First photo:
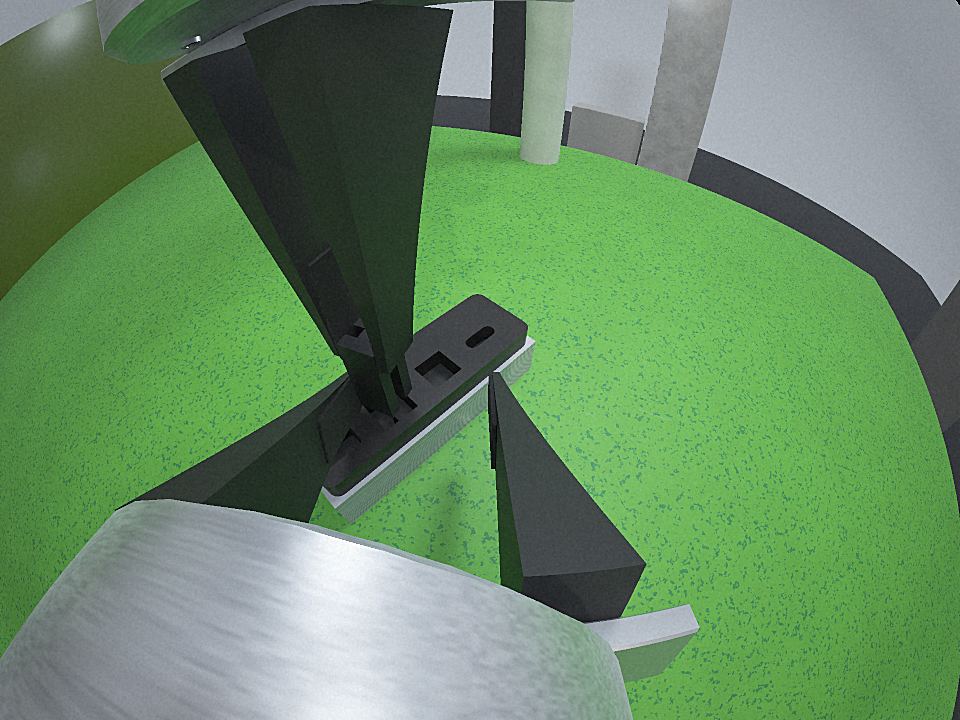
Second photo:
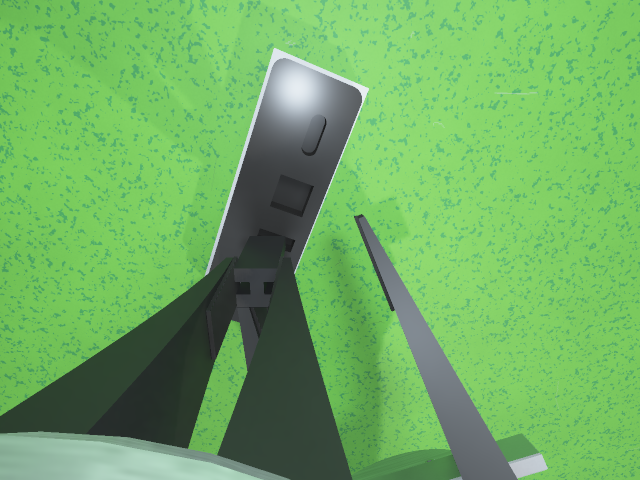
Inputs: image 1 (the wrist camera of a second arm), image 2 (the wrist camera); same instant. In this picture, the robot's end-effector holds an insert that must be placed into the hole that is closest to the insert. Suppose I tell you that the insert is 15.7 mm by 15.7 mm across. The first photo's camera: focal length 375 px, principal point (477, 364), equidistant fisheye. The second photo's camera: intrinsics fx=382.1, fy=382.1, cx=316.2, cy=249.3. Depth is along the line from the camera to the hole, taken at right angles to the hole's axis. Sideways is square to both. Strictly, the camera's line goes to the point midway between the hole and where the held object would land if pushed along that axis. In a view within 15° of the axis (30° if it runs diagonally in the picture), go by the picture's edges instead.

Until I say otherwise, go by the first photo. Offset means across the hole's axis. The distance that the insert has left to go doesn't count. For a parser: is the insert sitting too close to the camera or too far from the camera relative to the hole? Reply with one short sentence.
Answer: It is too far from the camera.
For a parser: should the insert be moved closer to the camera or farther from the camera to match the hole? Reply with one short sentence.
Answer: It should be moved closer to the camera.
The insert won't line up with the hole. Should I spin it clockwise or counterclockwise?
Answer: Spin it 21° clockwise.
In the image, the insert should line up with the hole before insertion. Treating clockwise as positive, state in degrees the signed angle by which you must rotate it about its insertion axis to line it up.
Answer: +21°
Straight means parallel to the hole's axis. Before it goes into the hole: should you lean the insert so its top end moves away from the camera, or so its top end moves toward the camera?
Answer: toward
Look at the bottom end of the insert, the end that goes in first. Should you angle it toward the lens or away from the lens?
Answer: away
